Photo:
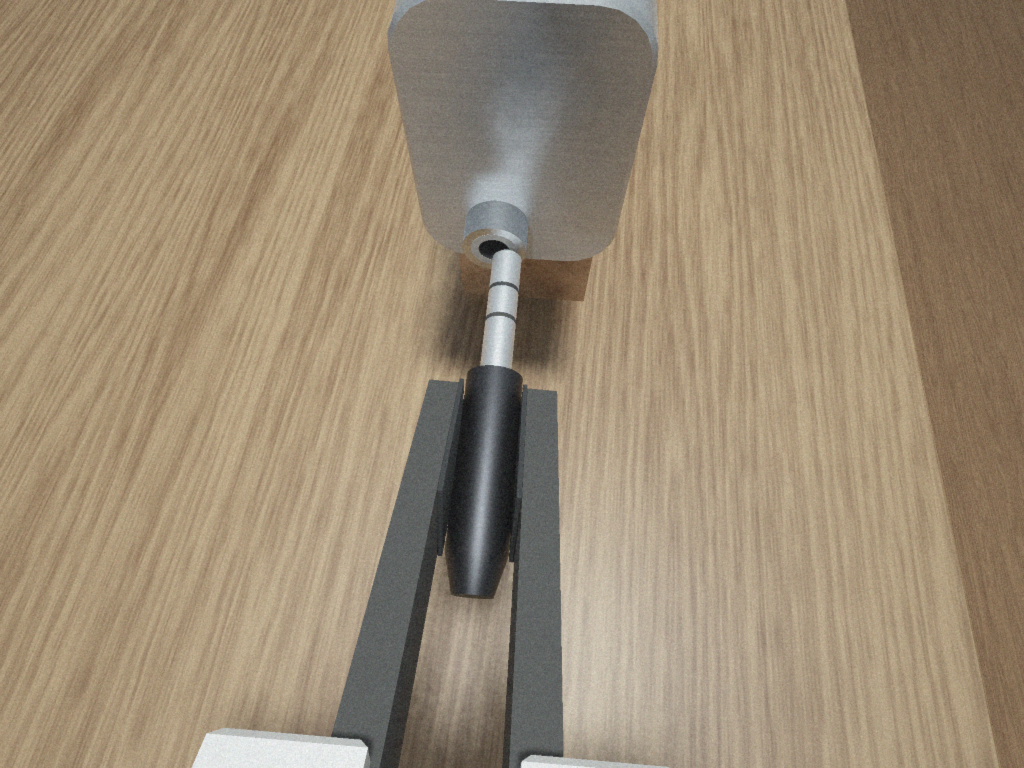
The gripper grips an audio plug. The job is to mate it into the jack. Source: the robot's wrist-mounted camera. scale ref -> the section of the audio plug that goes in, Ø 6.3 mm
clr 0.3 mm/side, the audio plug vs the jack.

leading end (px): (507, 255)
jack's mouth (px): (494, 249)
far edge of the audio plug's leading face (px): (506, 262)
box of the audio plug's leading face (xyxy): [497, 249, 517, 262]
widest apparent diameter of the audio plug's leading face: 20 px
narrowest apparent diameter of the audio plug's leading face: 12 px
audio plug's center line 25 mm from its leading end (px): (497, 355)
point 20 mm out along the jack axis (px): (484, 327)
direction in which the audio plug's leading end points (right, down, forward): [0.08, -0.90, 0.42]
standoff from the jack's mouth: 0.1 cm
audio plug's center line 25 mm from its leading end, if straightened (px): (497, 355)
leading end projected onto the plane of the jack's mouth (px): (507, 252)
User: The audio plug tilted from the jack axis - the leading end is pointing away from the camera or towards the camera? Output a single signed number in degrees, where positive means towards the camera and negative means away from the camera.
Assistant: 0
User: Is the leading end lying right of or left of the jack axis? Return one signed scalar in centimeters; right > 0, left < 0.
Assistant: 0.3
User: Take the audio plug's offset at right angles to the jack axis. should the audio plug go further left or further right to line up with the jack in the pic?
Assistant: further left
